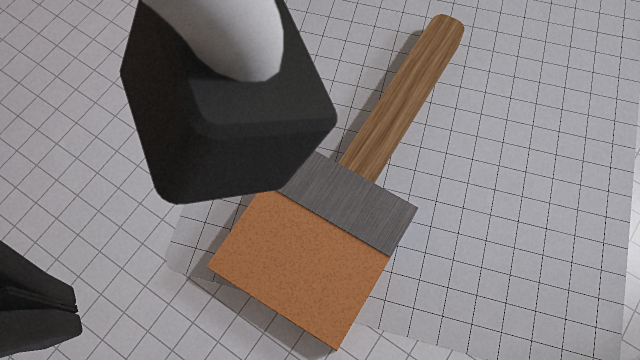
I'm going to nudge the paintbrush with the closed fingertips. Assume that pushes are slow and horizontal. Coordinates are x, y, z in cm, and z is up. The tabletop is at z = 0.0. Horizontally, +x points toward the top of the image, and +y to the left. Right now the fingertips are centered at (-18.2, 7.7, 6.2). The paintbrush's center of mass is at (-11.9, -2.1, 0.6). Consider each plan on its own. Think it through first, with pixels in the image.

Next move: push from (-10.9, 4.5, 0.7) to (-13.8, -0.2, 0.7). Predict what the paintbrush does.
Center of mass: (346, 189)
Path: (207, 171) to (305, 229)
Looking along the push, its line passes 2.7 cm right of the center of mass.
Pushing on the right turns it counterclockwise.
Answer: It slides, and turns counterclockwise by about 20° (seen from above).

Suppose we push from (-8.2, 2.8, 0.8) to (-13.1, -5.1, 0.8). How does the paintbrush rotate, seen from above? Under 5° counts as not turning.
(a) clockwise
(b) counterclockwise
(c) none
Center of mass: (346, 189)
Path: (245, 119) to (412, 212)
Looking along the push, its line passes 0.6 cm left of the center of mass.
Pushing on the left turns it clockwise.
Answer: a

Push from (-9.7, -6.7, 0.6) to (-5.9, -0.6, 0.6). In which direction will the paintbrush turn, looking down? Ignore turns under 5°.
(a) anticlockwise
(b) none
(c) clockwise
Center of mass: (346, 189)
Path: (441, 145) to (314, 79)
Looking along the push, its line passes 4.3 cm right of the center of mass.
Pushing on the right turns it counterclockwise.
Answer: a

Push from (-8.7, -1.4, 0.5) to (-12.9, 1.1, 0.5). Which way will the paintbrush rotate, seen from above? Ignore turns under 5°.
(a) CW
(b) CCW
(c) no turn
Center of mass: (346, 189)
Path: (331, 130) to (276, 211)
Looking along the push, its line passes 2.2 cm right of the center of mass.
Pushing on the right turns it counterclockwise.
Answer: b

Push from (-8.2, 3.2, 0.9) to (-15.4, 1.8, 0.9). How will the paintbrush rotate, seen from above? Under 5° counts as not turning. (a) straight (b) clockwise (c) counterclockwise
Center of mass: (346, 189)
Path: (236, 119) to (258, 264)
Looking along the push, its line passes 4.6 cm right of the center of mass.
Pushing on the right turns it counterclockwise.
Answer: c
